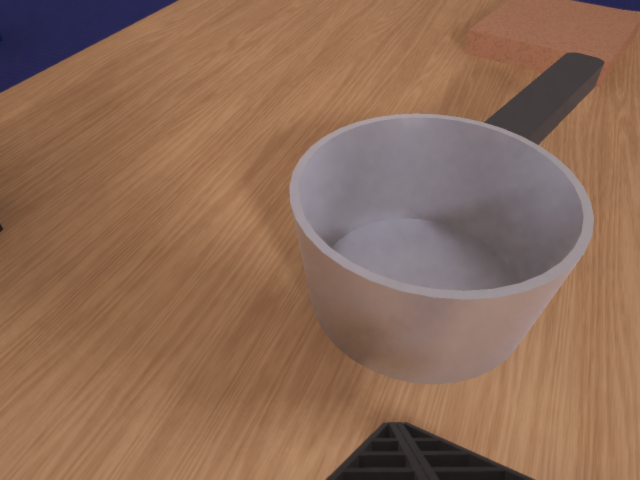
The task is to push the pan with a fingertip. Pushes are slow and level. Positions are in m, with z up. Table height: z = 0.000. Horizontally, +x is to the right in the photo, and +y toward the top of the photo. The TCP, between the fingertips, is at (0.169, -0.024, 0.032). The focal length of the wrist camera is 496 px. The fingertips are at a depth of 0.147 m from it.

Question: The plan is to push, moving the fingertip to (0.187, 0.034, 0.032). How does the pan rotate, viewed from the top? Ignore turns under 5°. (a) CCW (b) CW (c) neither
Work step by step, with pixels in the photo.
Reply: The push goes from (395, 448) to (424, 298).
In the photo, it goes mostly up.
The center of mass is at (433, 241). Projected to the push's height, it's at (436, 230).
The push's line passes through the center of mass.
Pushing up, through the center of mass, slides it with almost no turn.
Answer: c
